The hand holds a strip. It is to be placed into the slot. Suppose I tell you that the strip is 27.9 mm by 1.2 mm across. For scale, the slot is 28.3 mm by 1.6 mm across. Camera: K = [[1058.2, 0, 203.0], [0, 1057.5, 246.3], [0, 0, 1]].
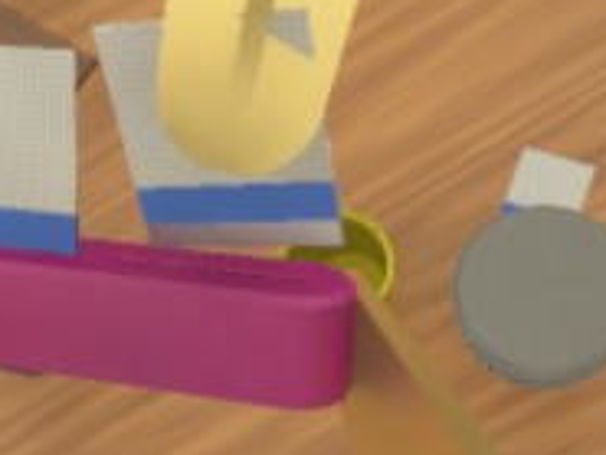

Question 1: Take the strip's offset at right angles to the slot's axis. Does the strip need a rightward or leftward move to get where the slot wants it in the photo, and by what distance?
Leftward, 5 mm

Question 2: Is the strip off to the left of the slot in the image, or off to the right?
It's off to the right.

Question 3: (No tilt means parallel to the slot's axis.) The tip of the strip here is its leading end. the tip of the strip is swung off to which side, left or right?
right

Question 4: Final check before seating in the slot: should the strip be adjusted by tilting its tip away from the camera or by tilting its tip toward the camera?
It should be adjusted by tilting its tip 16° toward the camera.

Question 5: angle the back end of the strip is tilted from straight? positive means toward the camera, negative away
+16°

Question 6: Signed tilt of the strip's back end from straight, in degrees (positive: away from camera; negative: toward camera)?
-16°

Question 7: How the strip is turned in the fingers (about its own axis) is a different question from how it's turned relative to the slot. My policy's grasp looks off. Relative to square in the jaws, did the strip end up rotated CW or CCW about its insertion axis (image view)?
CW
